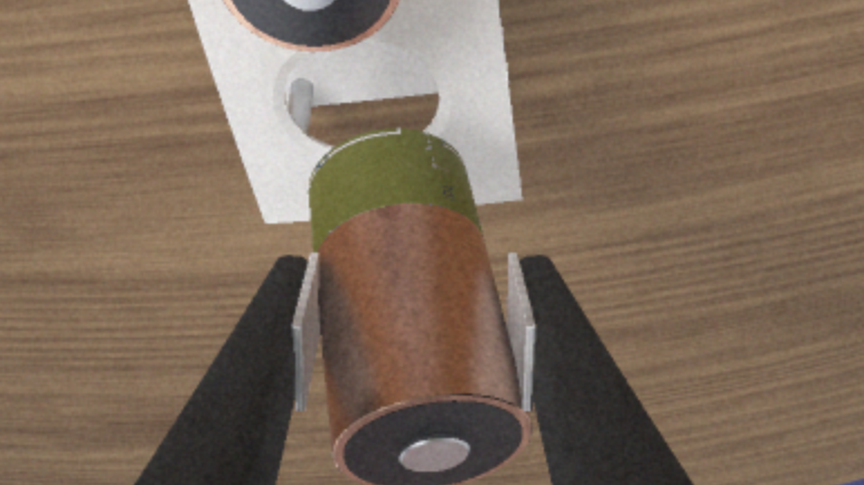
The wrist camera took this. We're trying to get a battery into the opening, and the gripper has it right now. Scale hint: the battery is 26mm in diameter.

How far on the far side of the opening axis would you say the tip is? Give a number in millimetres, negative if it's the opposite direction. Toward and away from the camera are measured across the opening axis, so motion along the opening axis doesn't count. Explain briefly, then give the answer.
Tip at (387,184), opening at (361,103)
Gap along the axis ≈ 13.9 mm
Pushed straight in, it lands at (389,127)
Its miss has a component of 23.0 px away from the camera
Scale that way ≈ 4.27 px/mm
Offset = 23.0 / 4.27 = 5.4 mm
Answer: 5.4
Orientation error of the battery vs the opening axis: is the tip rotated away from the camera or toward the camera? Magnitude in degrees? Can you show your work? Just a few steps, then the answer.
If it were straight, the battery would be seen about 46° from end-on
It's seen about 46° from end-on
Its rear end leans 46 - 46 = 0°
Answer: 0°
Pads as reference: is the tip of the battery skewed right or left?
left
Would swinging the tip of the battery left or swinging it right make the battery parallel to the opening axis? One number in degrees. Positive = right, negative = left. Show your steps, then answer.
Tip at (387,184)
50 mm back along its center line: (433,448)
If it were straight, that would be at (380,452)
The difference has a component of 52.6 px right
At about 7.79 px/mm, that's 52.6 / 7.79 = 6.8 mm
Its rear end leans asin(6.8 / 50) = 8° that way, so its tip points left
Answer: 8
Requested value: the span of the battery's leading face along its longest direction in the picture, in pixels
159
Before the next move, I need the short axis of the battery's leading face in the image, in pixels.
108
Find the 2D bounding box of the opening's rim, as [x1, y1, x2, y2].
[284, 42, 439, 158]
